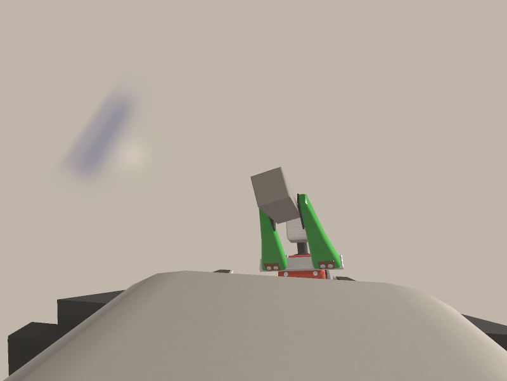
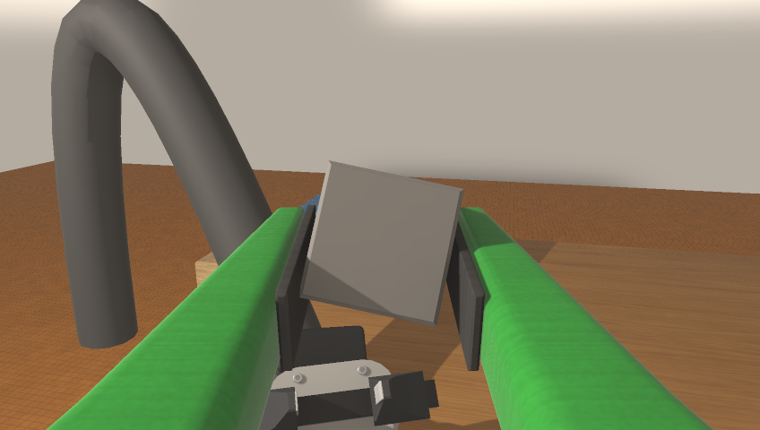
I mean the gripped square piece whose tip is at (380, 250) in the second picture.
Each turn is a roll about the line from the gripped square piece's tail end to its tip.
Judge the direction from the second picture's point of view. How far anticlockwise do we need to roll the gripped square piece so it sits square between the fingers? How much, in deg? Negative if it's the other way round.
12

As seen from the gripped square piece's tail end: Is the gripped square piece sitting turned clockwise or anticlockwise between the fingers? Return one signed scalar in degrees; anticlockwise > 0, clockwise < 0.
-12

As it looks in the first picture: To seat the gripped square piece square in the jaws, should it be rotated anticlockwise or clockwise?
clockwise

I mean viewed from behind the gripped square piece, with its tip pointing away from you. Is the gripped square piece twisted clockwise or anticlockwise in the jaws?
clockwise
